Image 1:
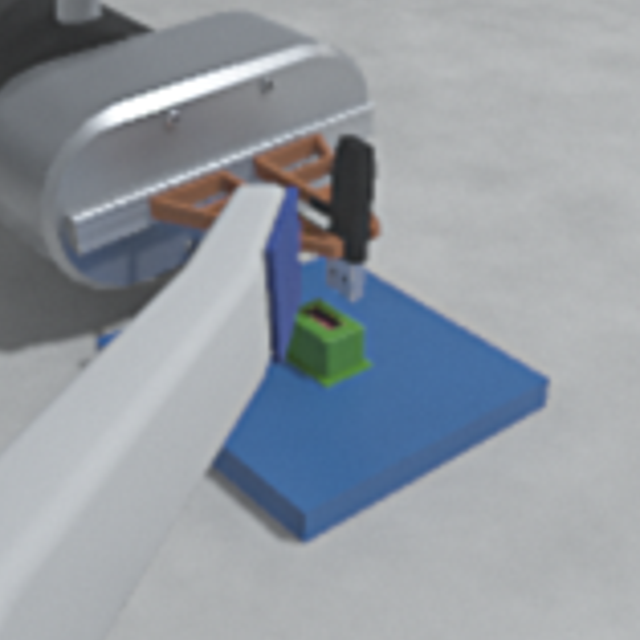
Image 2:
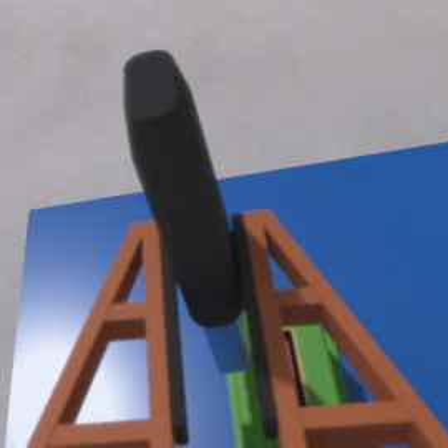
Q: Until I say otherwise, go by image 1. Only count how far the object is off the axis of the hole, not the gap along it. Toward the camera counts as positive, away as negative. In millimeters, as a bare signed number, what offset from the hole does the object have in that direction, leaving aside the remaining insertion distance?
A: -2.5
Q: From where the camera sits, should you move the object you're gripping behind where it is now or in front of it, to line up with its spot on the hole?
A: In front
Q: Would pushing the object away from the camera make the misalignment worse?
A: Yes
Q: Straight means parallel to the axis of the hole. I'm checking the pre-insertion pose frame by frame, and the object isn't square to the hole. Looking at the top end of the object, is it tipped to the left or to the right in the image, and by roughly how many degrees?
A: To the right, about 2.7°
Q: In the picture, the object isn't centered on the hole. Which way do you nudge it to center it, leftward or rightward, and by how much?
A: Leftward, 5.7 mm
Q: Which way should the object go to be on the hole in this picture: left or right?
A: left
